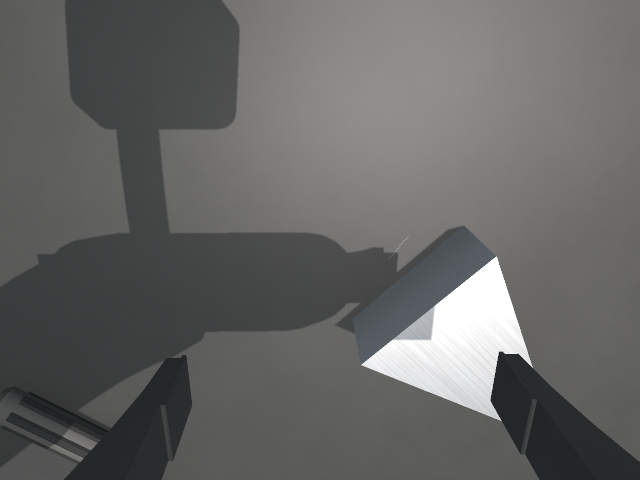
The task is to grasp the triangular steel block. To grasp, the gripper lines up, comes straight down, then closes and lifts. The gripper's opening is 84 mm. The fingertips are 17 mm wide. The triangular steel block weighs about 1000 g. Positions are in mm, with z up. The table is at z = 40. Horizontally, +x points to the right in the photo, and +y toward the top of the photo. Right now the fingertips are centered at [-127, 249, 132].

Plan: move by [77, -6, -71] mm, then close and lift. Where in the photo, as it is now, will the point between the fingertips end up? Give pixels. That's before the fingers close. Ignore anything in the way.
[507, 281]

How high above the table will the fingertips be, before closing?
21 mm

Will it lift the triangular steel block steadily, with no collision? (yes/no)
no

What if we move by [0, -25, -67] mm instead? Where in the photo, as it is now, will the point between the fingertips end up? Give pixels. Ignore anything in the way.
[330, 326]

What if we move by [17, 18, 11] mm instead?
[419, 342]

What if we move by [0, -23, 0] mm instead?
[342, 442]

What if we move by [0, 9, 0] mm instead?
[344, 350]

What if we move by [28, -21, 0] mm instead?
[436, 435]

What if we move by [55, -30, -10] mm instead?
[507, 432]

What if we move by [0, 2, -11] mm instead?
[340, 348]

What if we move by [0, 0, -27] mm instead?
[337, 326]
